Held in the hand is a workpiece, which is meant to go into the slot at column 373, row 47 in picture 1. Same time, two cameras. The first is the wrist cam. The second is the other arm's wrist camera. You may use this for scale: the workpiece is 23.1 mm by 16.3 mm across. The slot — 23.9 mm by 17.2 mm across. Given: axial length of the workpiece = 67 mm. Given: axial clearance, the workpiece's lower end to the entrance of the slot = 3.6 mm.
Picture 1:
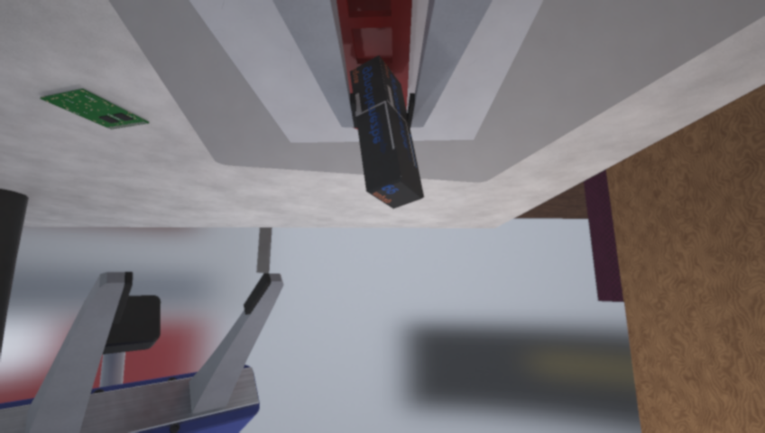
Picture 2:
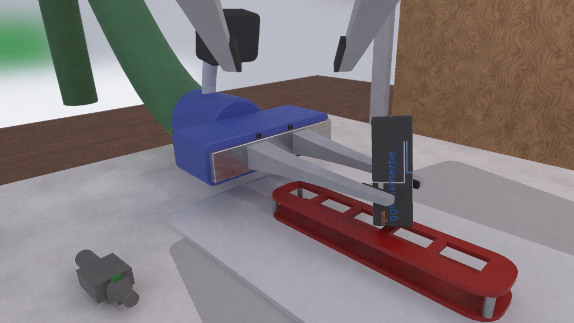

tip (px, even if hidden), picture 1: [376, 76]
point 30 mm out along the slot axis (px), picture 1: [372, 107]
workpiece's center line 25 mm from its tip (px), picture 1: [383, 116]
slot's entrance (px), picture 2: [369, 218]
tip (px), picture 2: [393, 223]
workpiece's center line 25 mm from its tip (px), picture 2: [393, 184]
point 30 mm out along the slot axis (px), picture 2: [372, 177]
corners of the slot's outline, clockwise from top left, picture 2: [347, 217], [362, 208], [392, 220], [378, 230]
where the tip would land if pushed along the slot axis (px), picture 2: [393, 228]
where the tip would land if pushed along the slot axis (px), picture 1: [376, 69]
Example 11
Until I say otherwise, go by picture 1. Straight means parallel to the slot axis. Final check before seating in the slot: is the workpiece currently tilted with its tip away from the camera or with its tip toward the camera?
It is tilted with its tip 11° away from the camera.
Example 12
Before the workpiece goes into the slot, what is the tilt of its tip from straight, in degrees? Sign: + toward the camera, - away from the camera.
-11°
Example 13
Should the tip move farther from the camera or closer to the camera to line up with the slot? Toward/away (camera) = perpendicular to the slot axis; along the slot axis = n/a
closer
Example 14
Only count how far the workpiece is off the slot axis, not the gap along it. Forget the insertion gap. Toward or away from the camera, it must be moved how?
Toward the camera
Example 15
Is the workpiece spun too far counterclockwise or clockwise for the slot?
Counterclockwise
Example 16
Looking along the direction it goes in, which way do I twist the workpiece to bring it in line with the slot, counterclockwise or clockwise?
Twist it 26° clockwise.
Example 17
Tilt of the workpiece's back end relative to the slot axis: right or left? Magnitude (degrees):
8° right
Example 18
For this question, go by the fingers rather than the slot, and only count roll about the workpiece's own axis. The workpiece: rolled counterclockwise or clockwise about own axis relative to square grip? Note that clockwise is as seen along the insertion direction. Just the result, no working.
counterclockwise
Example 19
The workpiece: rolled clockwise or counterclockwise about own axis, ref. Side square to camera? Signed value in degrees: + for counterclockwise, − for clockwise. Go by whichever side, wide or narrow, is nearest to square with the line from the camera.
23
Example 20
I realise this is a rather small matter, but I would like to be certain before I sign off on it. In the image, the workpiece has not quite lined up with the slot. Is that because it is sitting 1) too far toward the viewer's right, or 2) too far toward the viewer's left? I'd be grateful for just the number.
1
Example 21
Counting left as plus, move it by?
1.5 mm
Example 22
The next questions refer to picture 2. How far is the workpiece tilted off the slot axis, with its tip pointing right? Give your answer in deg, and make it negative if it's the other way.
5
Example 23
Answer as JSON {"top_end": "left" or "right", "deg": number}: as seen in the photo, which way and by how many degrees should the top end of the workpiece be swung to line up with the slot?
{"top_end": "right", "deg": 5}
